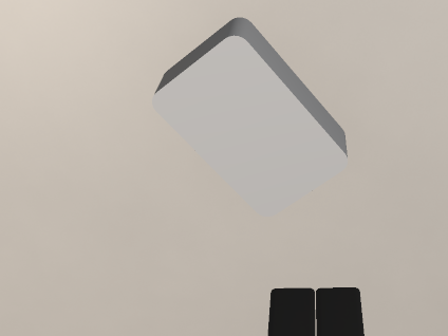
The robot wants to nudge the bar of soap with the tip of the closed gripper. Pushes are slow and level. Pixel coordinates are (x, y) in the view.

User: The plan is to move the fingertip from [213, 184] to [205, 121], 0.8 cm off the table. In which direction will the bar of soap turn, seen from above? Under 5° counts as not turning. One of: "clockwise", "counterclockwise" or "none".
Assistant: clockwise
